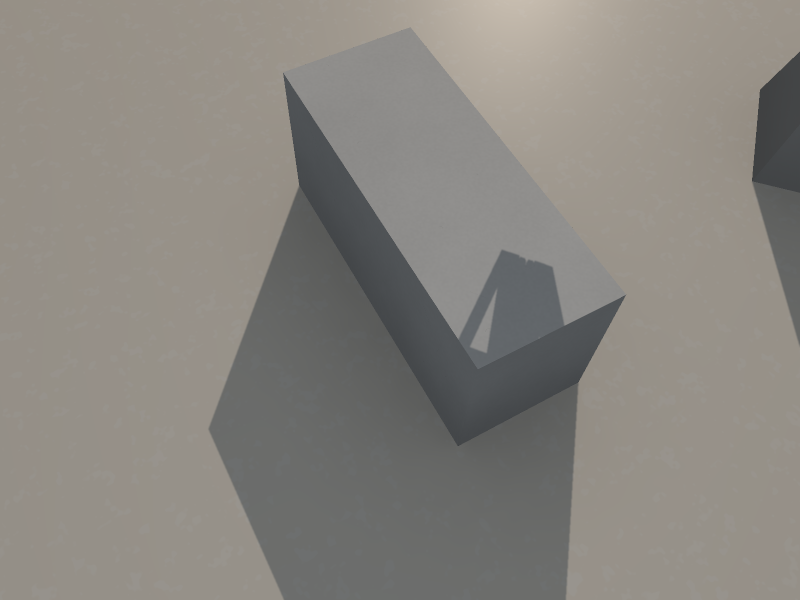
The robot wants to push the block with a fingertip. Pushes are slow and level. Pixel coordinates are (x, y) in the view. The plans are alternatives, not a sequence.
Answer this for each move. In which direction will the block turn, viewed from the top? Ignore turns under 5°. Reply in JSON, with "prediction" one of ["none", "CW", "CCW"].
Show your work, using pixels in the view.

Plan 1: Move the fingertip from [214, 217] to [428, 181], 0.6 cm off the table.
Center of mass: [433, 230]
Looking along the push, its line passes 2.9 cm left of the center of mass.
Pushing on the left turns it clockwise.
Answer: {"prediction": "CW"}

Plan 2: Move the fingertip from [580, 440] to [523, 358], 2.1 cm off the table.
Center of mass: [433, 230]
Looking along the push, its line passes 0.1 cm right of the center of mass.
That leaves almost no lever to turn it.
Answer: {"prediction": "none"}
